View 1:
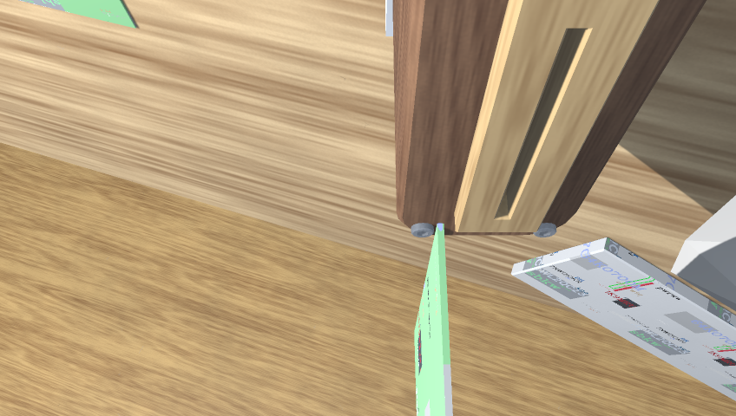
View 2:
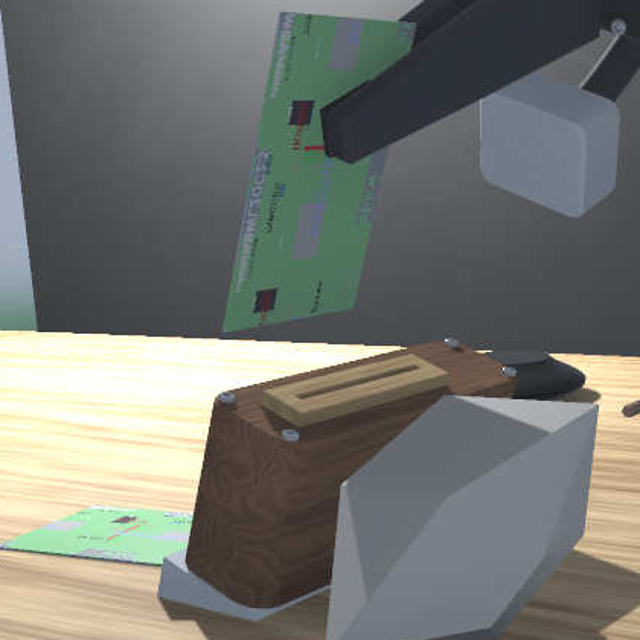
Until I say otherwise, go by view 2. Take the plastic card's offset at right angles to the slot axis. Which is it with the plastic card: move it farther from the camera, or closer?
Move it farther from the camera, 5.7 mm.
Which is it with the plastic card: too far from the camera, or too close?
Too close to the camera, 5.7 mm.
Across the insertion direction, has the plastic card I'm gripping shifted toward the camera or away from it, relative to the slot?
It has shifted toward the camera.
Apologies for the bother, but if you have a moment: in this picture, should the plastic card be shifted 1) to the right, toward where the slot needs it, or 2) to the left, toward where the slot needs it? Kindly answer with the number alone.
1
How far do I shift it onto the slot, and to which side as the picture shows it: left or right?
24.0 mm to the right
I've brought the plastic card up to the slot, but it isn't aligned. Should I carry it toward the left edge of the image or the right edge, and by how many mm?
The right edge, 24.0 mm
